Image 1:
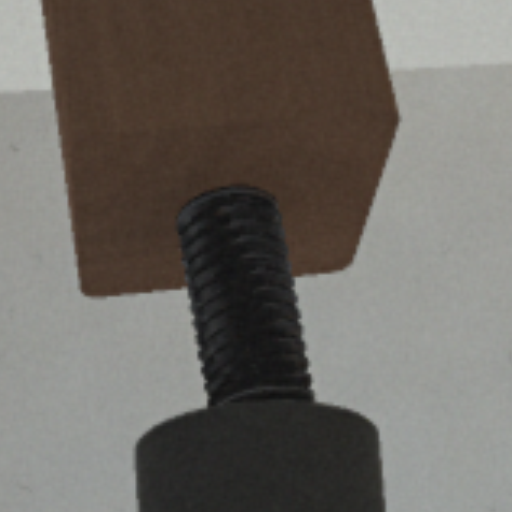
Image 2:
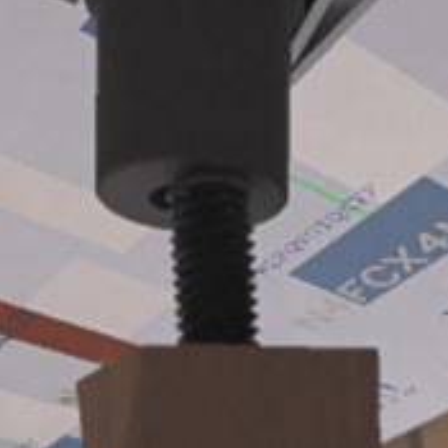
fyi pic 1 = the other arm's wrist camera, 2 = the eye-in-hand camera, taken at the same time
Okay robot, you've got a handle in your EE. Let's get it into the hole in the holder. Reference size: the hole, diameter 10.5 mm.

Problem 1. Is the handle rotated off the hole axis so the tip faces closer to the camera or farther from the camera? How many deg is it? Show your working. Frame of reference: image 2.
If it were straight, the handle would be seen about 69° from end-on
It's seen about 73° from end-on
Its rear end leans 73 - 69 = 4° farther from the camera, so its tip points closer to the camera
Answer: 4 degrees closer
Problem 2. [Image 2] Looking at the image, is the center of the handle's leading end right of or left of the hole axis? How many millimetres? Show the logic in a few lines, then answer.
Tip at (209, 187), hole at (192, 200)
Gap along the axis ≈ 0.6 mm
Pushed straight in, it lands at (209, 182)
Its miss has a component of 16.8 px right
Scale that way ≈ 8.61 px/mm
Offset = 16.8 / 8.61 = 2.0 mm
Answer: 2.0 mm right
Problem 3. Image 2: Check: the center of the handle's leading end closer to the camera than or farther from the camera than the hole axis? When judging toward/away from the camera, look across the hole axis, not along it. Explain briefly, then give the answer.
Image 2: tip at (209, 187), hole at (192, 200)
Image 1: tip at (263, 413), hole at (256, 441)
Let g be the gap along the axis, d the offset away from image 2's camera, and s the offset to the right in image 2
s ≈ 2.0 mm
In image 2 it looks -1.4 mm out along the axis: 0.94 g + 0.35 d = -1.4
In image 1 it looks 2.5 mm out along the axis: 0.95 g - 0.28 d + 0.14 s = 2.5
Solving: g = 0.6 mm, d = -5.7 mm
Answer: closer
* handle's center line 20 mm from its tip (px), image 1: (227, 212)
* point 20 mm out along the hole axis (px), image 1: (242, 243)
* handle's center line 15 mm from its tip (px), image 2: (217, 322)
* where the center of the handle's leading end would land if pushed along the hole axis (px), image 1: (264, 420)
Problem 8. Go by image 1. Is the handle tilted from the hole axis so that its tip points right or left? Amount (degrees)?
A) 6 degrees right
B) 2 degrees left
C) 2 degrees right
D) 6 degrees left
A
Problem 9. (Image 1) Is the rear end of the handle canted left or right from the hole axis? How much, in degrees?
6 degrees left
